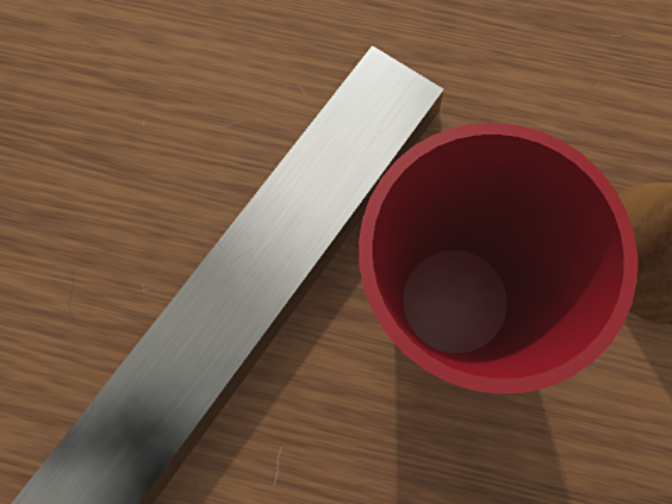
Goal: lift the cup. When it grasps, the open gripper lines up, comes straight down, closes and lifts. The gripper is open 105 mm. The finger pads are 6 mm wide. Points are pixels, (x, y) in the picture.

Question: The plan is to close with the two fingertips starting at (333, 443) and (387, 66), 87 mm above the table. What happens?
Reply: A finger catches its edge, and pushes it aside.
